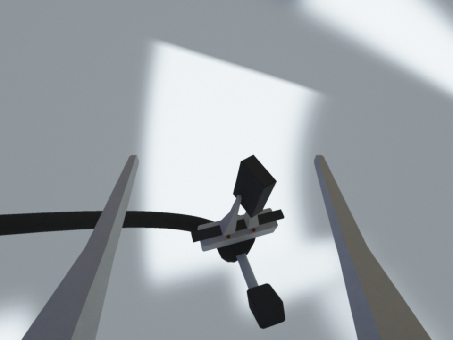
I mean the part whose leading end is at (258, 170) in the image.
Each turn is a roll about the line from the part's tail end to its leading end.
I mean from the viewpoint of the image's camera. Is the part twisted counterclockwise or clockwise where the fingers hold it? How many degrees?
Counterclockwise, 18°
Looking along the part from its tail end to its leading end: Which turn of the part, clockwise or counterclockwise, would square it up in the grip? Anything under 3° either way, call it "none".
Counterclockwise
